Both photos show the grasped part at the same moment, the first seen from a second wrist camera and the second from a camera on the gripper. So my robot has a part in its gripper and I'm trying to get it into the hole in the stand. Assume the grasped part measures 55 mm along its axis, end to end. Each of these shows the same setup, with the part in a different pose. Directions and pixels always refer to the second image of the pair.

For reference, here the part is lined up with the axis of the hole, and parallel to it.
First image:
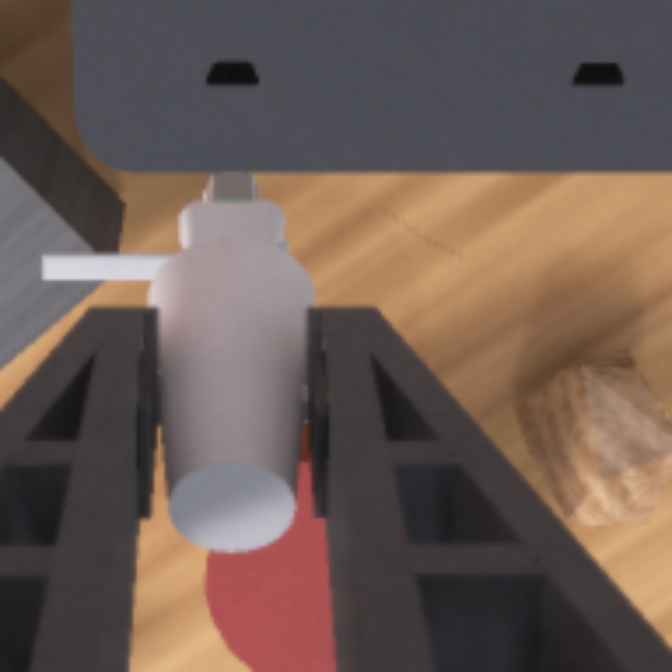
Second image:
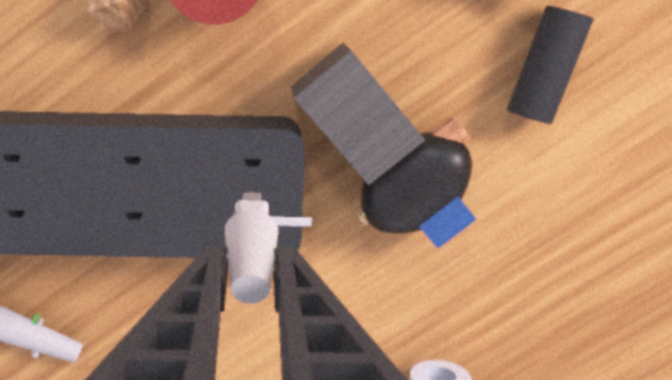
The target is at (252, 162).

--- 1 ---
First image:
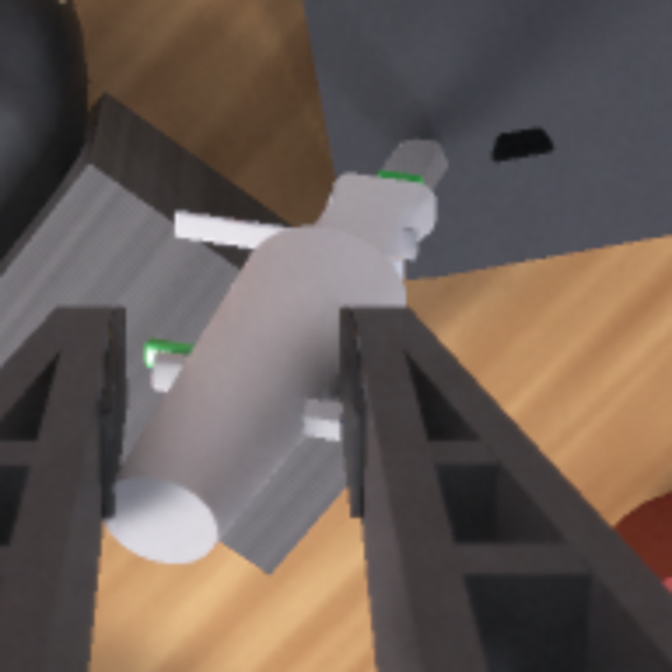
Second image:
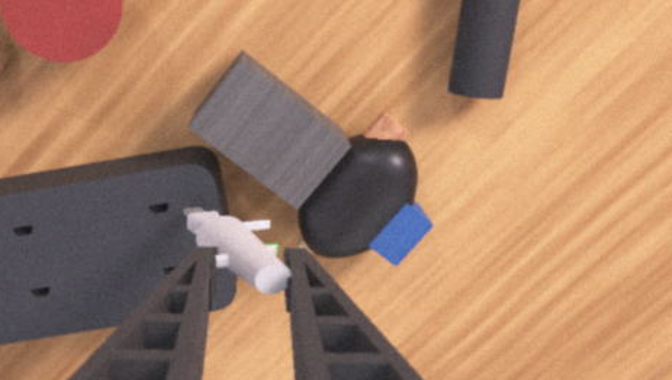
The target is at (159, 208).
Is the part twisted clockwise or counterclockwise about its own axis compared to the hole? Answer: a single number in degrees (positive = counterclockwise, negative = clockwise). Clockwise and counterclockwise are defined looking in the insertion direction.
-11
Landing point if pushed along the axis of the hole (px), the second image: (190, 209)

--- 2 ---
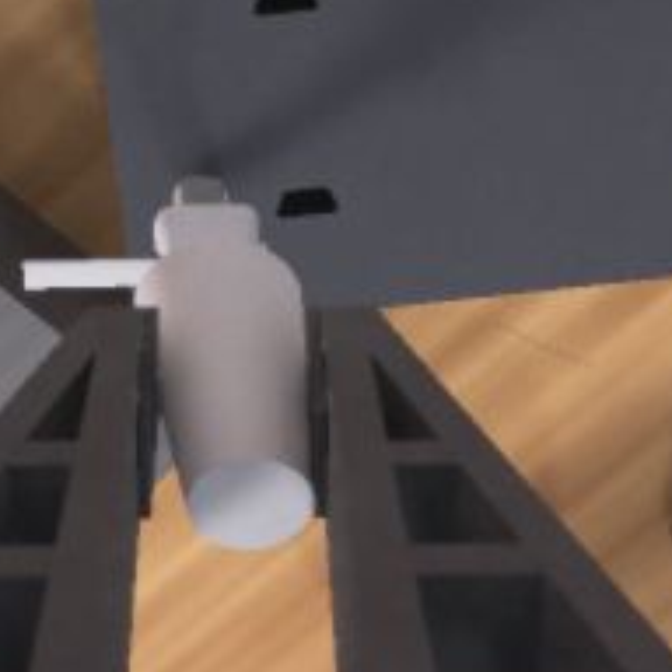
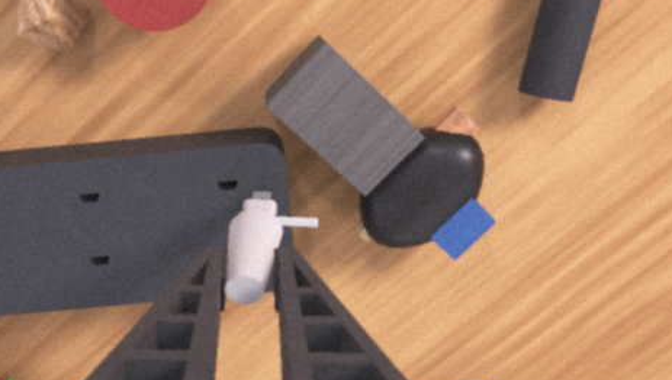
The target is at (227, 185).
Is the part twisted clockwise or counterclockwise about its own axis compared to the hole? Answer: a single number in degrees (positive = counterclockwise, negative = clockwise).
-7
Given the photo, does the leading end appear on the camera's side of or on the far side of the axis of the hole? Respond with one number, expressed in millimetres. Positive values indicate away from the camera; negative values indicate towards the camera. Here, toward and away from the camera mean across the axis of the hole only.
1.5
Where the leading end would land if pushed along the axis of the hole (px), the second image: (262, 192)

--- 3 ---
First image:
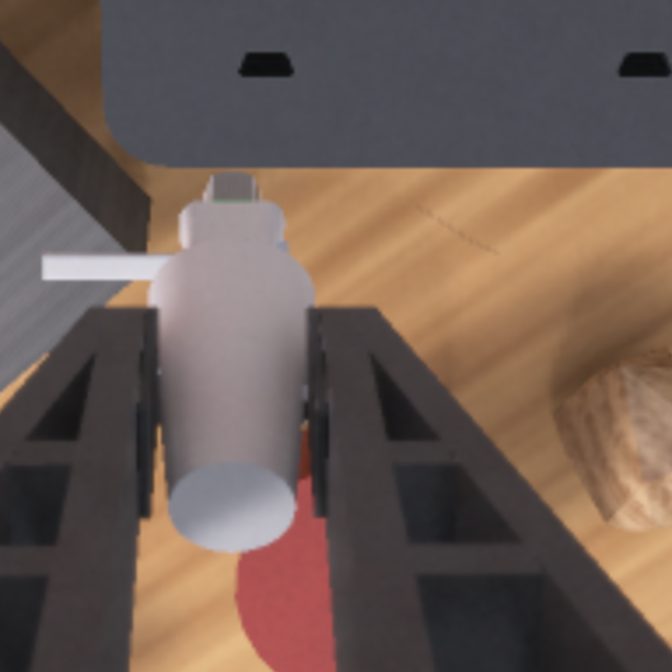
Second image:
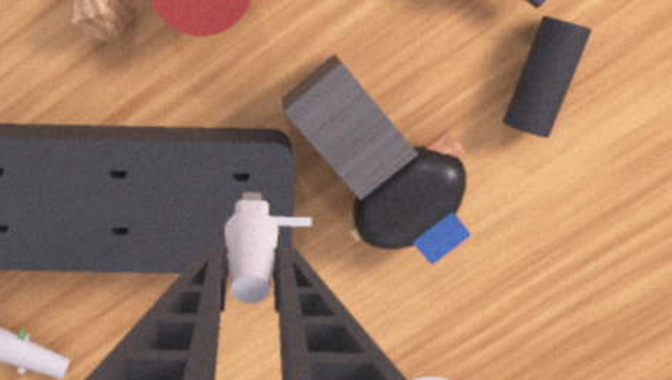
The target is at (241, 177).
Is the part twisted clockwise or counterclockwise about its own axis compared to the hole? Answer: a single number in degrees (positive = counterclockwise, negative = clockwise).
0
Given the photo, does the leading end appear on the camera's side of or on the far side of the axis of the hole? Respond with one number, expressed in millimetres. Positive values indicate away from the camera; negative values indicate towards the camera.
-2.7
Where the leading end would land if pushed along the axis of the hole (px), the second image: (252, 168)

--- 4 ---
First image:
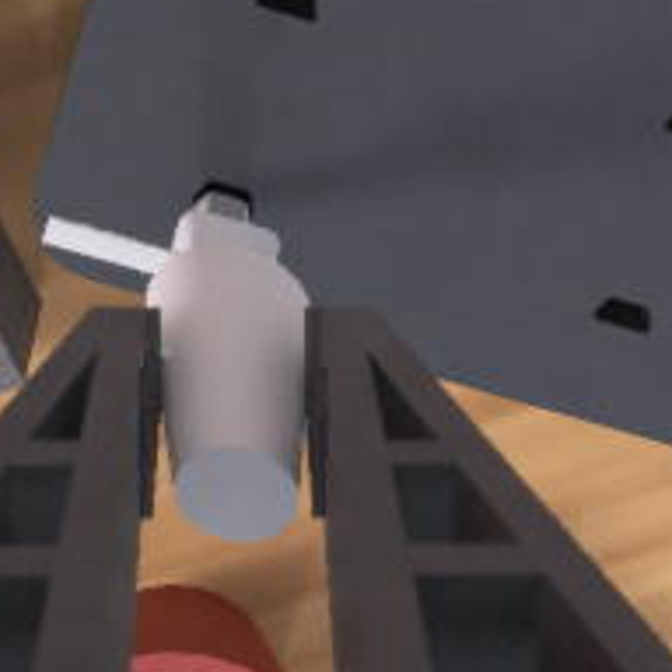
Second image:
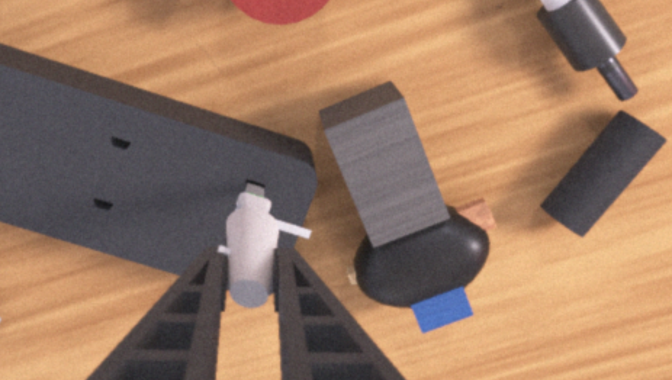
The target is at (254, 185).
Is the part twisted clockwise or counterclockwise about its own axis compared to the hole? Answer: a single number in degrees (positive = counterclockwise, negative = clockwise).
0
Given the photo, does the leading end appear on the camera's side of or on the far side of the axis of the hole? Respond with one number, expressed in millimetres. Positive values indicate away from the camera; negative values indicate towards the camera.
0.0
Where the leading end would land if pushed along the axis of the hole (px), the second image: (254, 185)

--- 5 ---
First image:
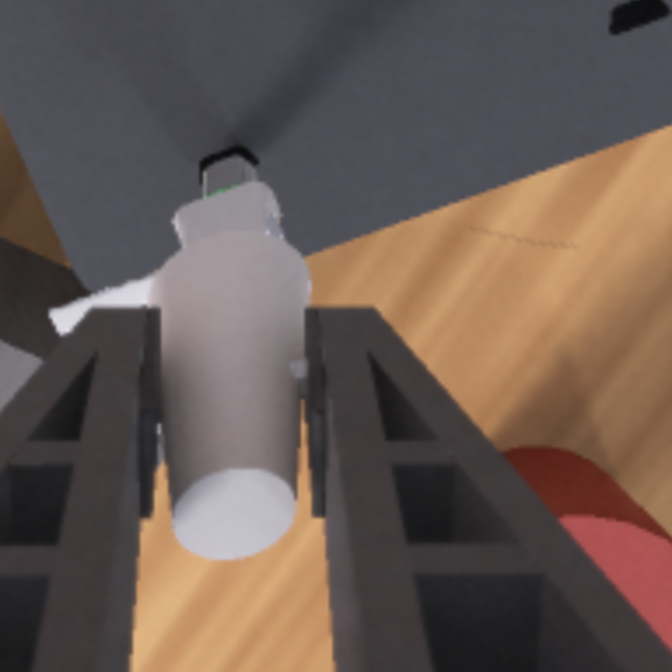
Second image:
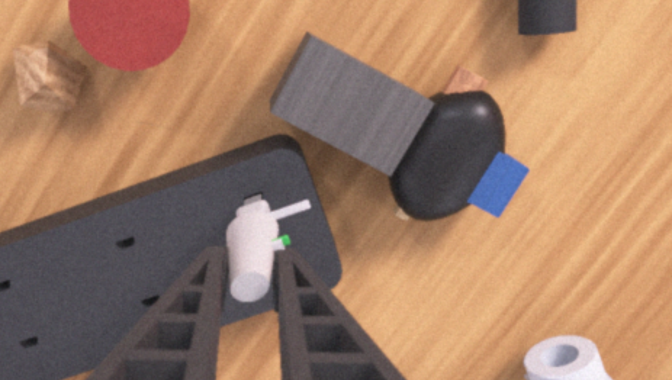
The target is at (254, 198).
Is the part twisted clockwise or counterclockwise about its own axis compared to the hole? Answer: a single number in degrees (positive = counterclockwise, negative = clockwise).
0
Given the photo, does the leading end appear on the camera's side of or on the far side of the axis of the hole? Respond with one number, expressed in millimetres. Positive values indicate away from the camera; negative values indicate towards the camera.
-0.1
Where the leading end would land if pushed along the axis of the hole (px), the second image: (253, 198)
